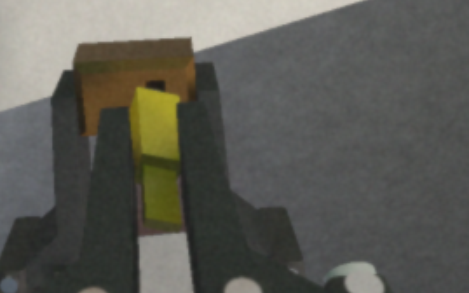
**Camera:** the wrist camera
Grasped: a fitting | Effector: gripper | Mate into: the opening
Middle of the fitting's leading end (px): (152, 94)
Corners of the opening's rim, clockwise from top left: (144, 81), (164, 80), (165, 94), (145, 95)
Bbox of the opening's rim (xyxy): [144, 80, 165, 95]
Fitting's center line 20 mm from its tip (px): (156, 150)
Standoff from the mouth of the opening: 11.9 mm
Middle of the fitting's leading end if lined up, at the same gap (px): (154, 109)
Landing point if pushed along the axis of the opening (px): (152, 74)
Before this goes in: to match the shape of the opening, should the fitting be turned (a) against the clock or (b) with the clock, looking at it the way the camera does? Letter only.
a
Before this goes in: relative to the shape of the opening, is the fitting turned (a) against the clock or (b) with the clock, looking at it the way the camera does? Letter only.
b
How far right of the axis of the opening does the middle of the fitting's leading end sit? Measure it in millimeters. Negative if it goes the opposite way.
-0.6
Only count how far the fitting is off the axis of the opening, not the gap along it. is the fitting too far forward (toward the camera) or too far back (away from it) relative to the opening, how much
too far forward, 3.5 mm
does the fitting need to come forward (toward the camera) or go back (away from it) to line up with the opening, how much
back, 3.5 mm
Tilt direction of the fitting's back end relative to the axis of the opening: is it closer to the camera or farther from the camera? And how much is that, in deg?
9° farther
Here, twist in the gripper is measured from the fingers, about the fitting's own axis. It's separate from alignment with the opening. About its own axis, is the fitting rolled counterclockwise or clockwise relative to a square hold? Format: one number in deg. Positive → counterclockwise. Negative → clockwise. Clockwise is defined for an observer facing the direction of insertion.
-19
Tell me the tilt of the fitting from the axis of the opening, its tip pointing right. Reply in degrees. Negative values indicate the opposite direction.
-3
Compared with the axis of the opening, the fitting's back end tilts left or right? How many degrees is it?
3° right
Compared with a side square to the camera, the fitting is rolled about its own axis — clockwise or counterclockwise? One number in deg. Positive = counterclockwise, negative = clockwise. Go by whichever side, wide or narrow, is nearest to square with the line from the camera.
-19
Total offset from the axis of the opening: 3.6 mm
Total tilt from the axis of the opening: 9°
